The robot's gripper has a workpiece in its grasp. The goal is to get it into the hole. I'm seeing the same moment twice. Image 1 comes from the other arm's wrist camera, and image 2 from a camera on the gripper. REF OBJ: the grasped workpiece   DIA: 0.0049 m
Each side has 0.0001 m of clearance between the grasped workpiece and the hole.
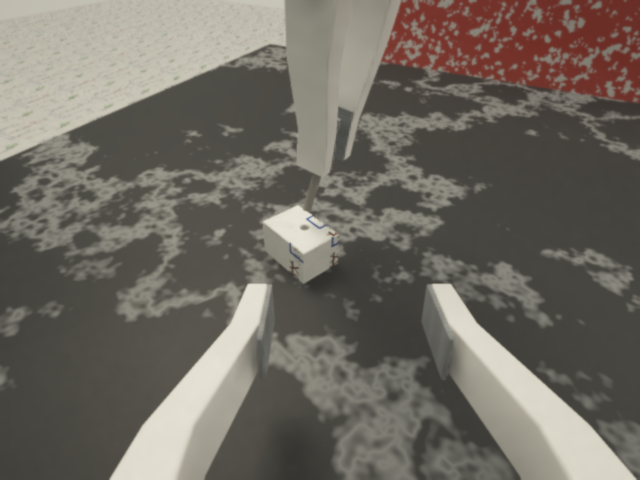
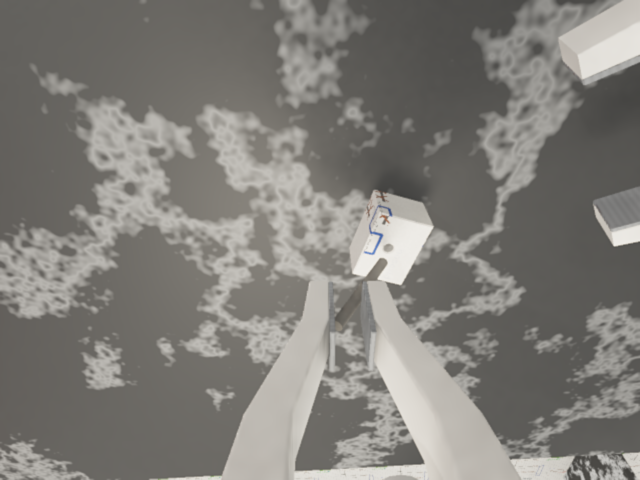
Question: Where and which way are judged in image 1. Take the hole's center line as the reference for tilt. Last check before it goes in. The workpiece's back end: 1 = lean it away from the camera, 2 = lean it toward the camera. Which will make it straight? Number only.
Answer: 2
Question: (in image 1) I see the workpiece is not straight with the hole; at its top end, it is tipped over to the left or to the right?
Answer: It is tipped to the right.
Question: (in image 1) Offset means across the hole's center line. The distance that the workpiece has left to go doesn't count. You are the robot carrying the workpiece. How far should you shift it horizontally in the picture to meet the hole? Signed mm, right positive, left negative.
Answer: -1 mm
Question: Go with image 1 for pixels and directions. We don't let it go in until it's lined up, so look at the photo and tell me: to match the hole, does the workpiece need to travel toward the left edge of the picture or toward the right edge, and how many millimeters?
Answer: Toward the left edge, 1 mm
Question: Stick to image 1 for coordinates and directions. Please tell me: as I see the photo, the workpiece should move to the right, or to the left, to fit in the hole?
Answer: To the left
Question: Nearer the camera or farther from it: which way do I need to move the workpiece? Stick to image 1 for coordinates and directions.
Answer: Nearer the camera.
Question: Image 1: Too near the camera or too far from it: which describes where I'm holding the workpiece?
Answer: Too far from it.
